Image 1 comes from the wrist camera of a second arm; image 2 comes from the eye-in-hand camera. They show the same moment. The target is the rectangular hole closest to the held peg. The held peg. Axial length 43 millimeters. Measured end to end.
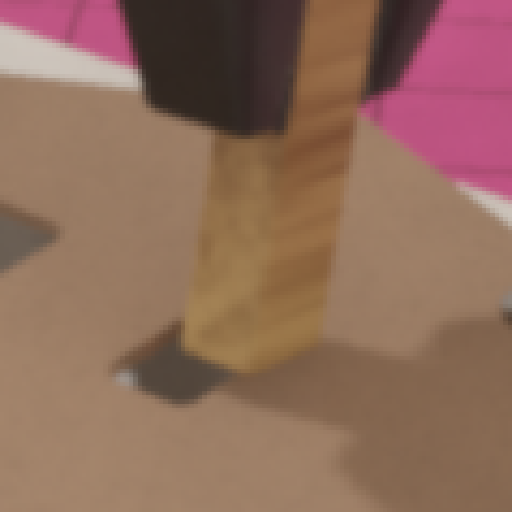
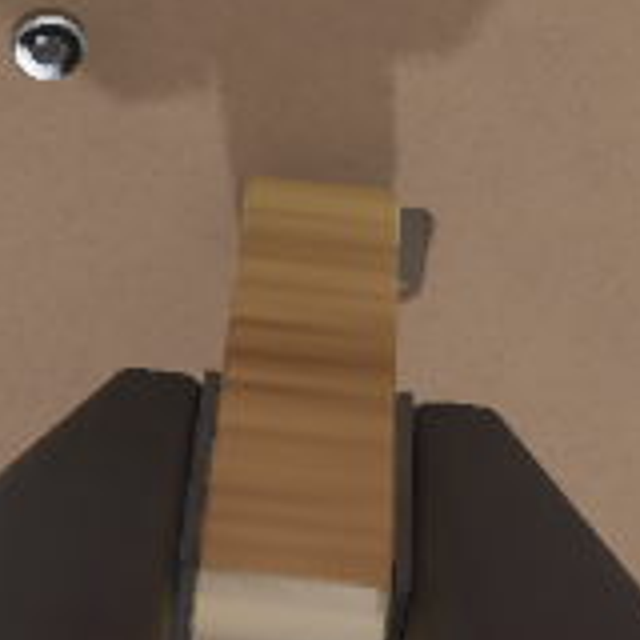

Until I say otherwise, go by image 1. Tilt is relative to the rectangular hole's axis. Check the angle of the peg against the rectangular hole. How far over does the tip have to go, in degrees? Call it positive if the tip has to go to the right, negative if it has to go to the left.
+7°

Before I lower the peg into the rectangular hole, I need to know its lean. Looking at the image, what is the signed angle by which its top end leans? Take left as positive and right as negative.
-7°

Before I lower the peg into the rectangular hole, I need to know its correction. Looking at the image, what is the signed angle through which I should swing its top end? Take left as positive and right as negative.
7°

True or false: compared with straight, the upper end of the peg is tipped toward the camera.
False

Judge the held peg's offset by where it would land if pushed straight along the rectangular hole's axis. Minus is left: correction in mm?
-6.1 mm
